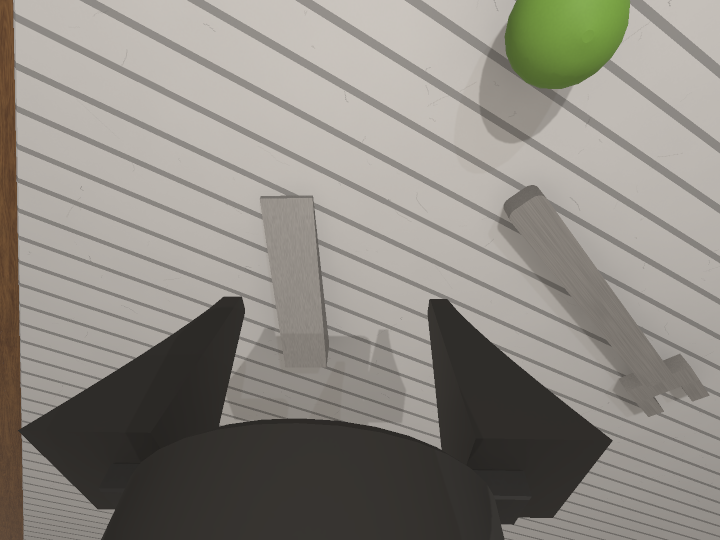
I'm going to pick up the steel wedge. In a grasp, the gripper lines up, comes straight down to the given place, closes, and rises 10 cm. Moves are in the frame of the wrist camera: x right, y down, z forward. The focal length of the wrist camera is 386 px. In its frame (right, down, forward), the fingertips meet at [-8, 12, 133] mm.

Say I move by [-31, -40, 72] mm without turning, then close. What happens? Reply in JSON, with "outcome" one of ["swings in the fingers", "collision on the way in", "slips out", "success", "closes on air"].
{"outcome": "closes on air"}

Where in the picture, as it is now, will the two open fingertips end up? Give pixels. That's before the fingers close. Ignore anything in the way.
[226, 215] and [346, 216]

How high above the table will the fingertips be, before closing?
8 mm
